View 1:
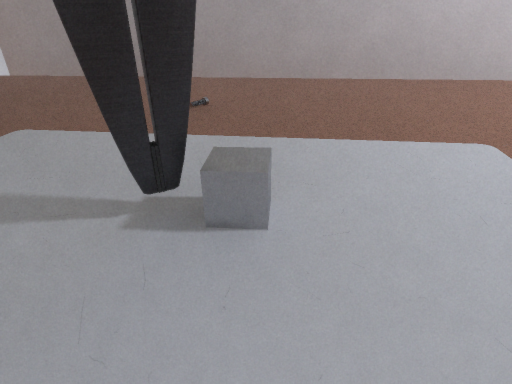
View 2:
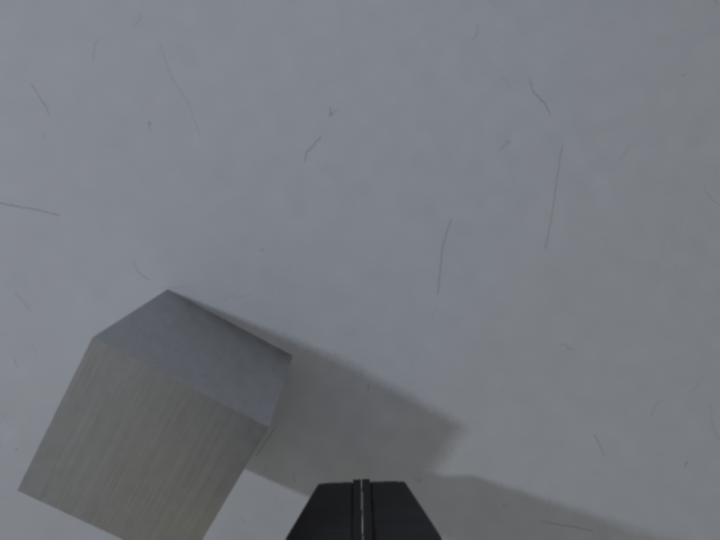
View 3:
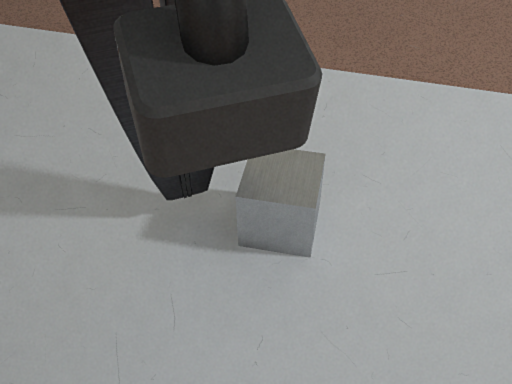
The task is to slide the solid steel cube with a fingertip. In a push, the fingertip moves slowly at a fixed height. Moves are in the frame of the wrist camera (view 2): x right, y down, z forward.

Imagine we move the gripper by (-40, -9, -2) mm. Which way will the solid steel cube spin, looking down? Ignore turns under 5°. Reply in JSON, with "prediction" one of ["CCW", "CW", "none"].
{"prediction": "CW"}

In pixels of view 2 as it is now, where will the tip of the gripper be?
(181, 460)

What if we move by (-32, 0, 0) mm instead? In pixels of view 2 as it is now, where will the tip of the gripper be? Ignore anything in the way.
(218, 496)

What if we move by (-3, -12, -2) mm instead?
(346, 447)
